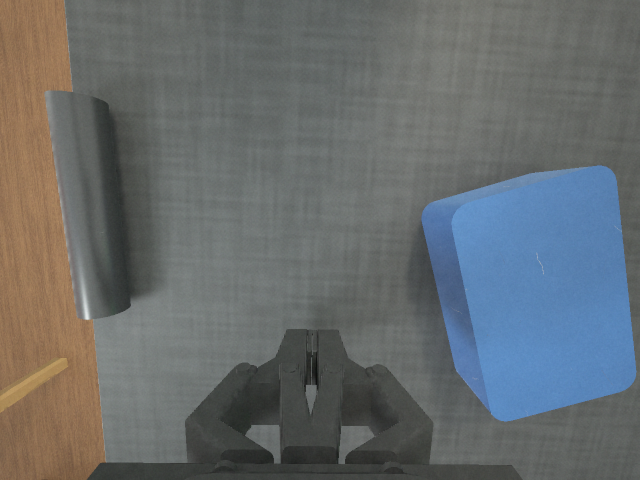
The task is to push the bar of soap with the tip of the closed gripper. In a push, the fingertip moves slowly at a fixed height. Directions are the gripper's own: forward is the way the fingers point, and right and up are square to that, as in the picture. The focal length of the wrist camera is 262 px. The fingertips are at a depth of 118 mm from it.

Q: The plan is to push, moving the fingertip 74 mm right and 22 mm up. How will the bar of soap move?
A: It slides along with almost no turn.
